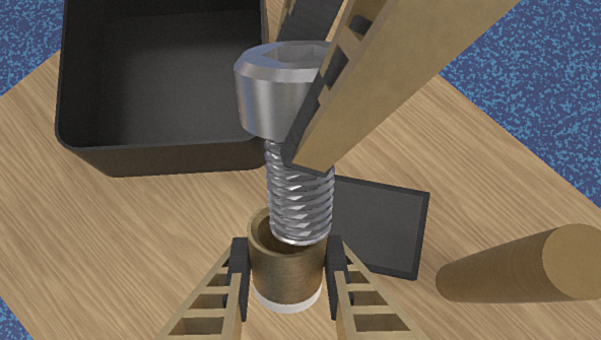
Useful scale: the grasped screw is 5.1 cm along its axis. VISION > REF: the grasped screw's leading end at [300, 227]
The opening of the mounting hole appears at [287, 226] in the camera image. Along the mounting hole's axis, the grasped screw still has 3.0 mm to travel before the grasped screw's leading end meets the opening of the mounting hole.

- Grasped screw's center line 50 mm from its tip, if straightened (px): [306, 66]
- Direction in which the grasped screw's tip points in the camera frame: [0.03, 0.77, 0.64]

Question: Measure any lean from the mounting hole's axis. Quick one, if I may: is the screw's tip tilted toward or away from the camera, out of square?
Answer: Toward

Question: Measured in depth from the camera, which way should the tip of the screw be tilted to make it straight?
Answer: Away from the camera
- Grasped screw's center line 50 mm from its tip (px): [299, 57]

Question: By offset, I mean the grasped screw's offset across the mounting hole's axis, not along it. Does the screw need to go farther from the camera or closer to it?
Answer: Farther from the camera, by 3.0 mm.

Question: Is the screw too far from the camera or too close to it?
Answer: Too close to the camera, by 3.0 mm.

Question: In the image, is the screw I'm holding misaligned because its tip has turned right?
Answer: Yes

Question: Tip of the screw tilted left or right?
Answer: Right
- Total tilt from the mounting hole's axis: 8 degrees
